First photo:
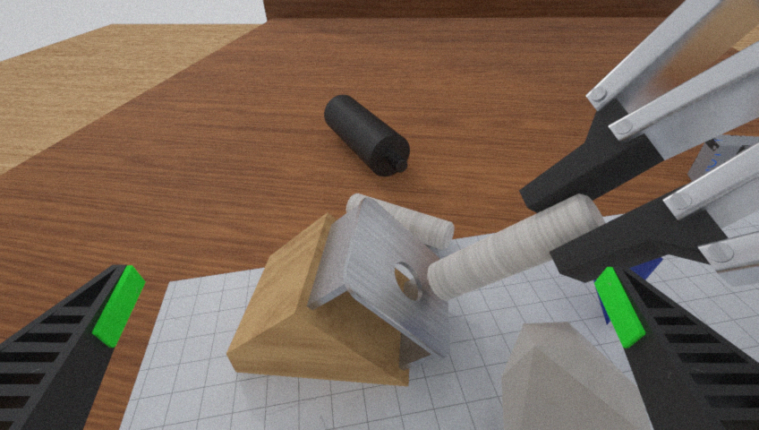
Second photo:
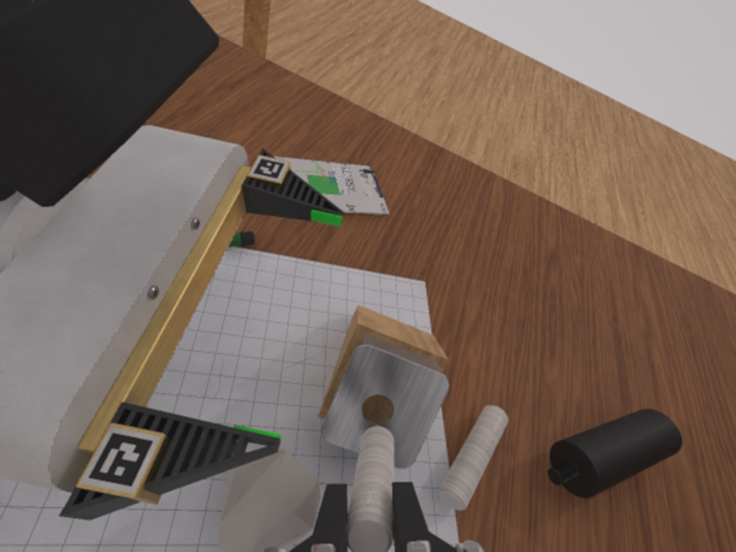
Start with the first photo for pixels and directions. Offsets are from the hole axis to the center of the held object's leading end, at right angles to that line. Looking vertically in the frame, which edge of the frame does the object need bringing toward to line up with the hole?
The top edge

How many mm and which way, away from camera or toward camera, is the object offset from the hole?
12.6 mm away from the camera.

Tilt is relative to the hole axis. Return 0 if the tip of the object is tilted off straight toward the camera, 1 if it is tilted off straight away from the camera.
1

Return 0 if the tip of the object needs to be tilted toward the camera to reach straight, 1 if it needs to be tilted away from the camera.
0

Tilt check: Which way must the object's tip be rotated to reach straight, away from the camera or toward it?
The tip must be rotated 6.4° toward the camera.

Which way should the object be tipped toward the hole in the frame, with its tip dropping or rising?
dropping

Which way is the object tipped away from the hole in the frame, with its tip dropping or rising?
rising

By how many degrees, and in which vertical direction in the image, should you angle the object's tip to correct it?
2.6° down
